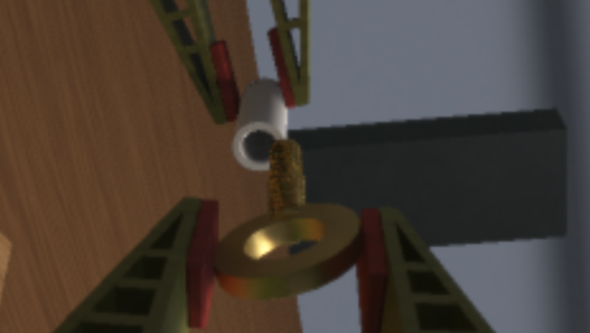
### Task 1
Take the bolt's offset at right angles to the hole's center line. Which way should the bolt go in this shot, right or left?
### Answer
It should go left.

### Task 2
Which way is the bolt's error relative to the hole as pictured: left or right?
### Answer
Right

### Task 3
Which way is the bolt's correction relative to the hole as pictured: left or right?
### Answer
Left

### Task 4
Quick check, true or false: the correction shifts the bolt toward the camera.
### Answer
False

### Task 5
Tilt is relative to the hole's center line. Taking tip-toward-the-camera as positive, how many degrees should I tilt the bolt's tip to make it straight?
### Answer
5 degrees
